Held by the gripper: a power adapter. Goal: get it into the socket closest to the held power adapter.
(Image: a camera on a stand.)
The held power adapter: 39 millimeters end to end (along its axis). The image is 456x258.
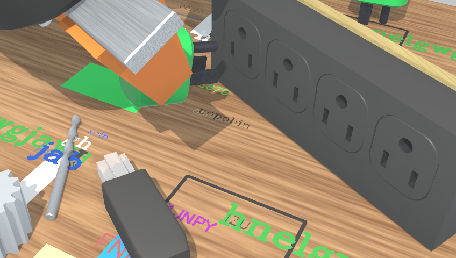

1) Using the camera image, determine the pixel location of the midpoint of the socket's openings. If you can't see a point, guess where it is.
(241, 45)

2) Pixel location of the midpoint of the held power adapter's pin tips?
(213, 58)

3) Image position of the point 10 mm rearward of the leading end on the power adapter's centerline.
(192, 60)

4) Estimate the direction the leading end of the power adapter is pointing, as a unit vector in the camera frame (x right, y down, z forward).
[0.88, -0.13, 0.45]

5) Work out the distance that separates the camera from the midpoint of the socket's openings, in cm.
25.1 cm

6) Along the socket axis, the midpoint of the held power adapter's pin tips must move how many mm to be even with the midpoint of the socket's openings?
14 mm

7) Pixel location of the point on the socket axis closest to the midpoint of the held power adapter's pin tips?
(216, 54)

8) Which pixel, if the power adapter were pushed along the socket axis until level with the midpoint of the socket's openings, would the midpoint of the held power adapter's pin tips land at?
(238, 48)

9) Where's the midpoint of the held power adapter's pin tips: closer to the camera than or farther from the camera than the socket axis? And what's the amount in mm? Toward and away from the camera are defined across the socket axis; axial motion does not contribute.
3 mm farther

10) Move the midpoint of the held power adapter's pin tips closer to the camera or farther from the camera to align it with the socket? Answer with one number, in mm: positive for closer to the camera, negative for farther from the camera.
3

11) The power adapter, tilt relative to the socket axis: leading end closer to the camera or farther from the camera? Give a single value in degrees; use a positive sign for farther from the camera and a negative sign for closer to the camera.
-2

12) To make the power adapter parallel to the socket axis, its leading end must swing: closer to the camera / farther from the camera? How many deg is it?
2° farther

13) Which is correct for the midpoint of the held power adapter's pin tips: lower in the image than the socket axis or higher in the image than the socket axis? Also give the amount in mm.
1 mm lower

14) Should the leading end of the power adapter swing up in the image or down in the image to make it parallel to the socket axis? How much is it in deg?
15° up

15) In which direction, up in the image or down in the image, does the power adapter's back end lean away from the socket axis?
up

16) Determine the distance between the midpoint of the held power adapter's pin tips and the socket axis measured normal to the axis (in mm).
3
